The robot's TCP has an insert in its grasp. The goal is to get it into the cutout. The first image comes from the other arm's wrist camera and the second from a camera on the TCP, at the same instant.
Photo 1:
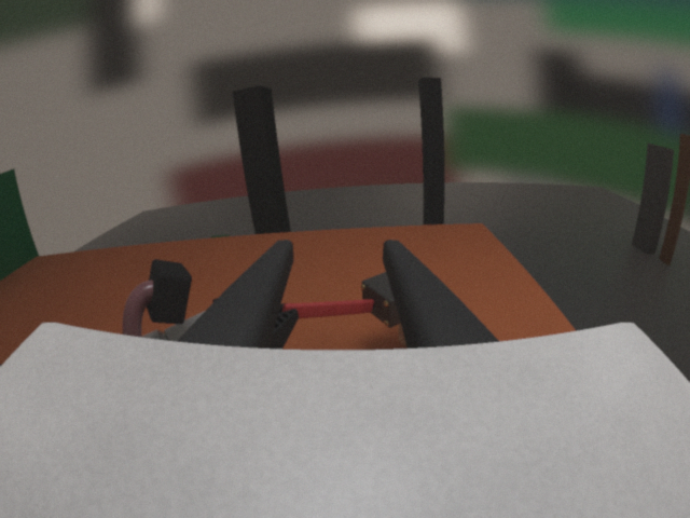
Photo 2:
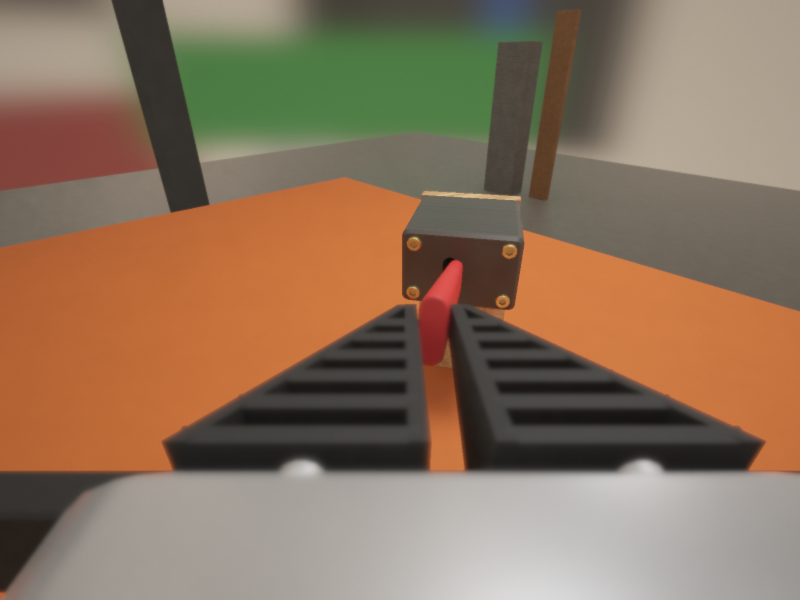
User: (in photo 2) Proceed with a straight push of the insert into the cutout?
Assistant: Not yet. Tilt the insert's rear end 20 degrees away from the viewer, pivoting on its tip. Shift the insert 2.6 mm to the left and 0.5 mm away from the viewer. Then slide it straight in.
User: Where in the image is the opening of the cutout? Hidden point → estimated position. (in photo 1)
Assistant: (372,303)
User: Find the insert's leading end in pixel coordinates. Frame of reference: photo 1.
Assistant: (371,305)
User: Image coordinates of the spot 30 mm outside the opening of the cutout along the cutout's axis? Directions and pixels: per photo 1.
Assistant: (347,314)
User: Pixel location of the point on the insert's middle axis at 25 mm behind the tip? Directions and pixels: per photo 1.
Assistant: (350,307)
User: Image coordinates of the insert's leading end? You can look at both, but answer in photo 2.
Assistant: (454,277)
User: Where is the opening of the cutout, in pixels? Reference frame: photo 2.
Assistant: (449,273)
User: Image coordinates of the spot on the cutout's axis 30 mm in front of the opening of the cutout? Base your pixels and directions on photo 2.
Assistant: (440,309)
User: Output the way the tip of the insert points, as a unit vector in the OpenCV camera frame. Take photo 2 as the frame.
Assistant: [0.18, -0.17, 0.97]
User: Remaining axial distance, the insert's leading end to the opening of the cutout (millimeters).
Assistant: 3.7 mm
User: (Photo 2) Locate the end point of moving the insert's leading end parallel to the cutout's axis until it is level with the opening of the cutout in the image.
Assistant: (455,273)
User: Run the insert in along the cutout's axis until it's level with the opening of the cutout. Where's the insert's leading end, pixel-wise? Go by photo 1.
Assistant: (374,304)
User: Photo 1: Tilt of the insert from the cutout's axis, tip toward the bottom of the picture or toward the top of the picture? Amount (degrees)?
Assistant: down, 14 degrees
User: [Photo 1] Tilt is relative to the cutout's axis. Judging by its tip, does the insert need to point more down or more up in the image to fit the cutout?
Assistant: up
